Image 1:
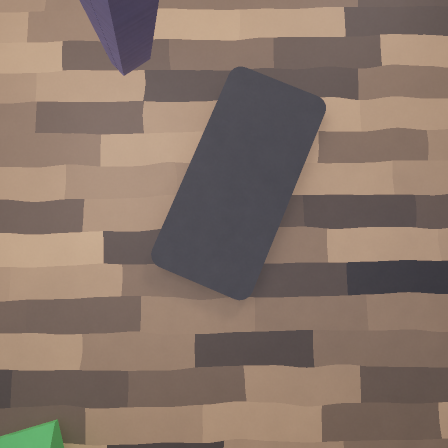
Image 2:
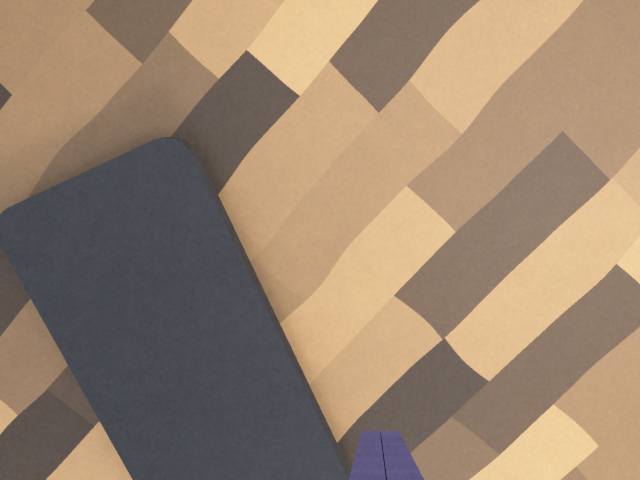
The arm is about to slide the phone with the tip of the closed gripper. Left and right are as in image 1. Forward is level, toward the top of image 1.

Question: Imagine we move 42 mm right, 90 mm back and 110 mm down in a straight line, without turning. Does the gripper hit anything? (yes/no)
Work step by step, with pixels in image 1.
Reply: Path of the gripper's tip: (131, 63) to (227, 262)
Height above the table: 74 mm to -36 mm
After 88 mm, a finger hits the phone at (205, 200).
Answer: yes
